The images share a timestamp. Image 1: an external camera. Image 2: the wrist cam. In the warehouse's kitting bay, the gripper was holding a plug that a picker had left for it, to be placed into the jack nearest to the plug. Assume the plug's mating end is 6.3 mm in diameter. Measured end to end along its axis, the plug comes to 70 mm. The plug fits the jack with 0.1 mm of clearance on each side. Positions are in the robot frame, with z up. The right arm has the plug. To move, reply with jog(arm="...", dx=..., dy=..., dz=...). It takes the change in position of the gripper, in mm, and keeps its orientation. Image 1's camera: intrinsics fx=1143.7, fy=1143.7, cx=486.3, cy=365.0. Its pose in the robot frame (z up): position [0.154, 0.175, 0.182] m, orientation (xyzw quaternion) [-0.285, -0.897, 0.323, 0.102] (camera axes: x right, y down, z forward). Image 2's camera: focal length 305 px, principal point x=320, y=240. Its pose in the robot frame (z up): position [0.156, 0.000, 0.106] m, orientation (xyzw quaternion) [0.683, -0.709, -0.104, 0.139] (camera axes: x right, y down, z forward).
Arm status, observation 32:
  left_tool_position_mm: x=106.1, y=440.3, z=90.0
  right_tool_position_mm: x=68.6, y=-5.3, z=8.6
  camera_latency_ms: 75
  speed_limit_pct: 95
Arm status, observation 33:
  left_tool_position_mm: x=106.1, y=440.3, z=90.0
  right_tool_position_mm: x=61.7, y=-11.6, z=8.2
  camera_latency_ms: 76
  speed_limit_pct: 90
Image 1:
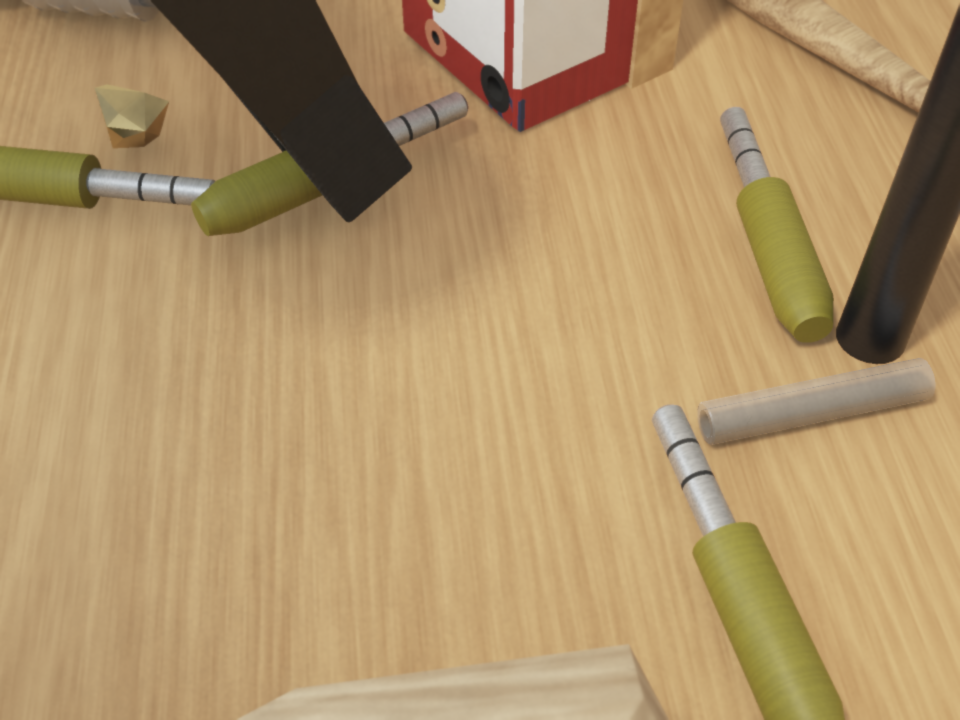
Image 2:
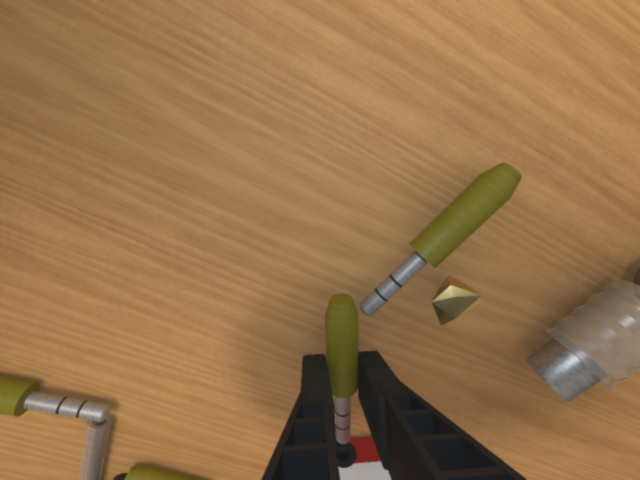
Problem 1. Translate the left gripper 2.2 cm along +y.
jog(arm="left", dx=0.0, dy=22.0, dz=0.0)
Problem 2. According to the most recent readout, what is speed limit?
90%
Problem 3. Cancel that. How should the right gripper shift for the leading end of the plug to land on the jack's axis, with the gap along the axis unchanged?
jog(arm="right", dx=0.0, dy=0.0, dz=0.0)
